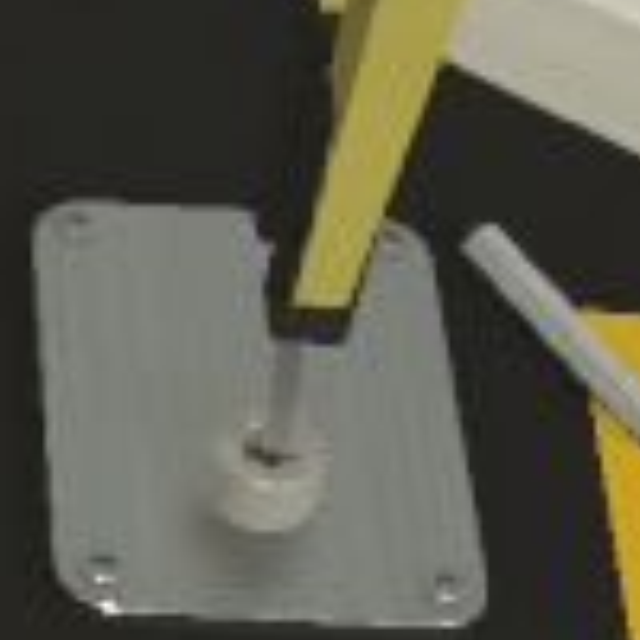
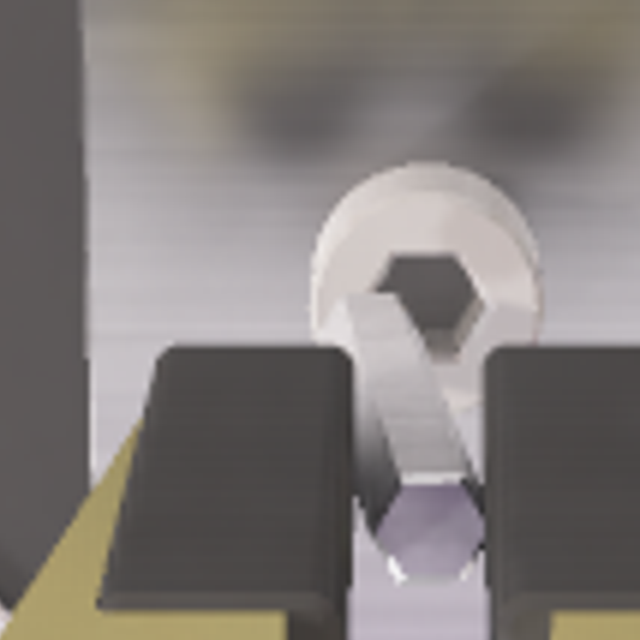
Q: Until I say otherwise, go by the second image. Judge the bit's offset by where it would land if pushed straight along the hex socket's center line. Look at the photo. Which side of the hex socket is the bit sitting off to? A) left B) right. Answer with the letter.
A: A
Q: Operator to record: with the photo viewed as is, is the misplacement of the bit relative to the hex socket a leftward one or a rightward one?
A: Leftward
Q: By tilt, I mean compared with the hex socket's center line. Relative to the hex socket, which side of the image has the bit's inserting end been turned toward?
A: Left
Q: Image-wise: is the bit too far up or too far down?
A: Too far down
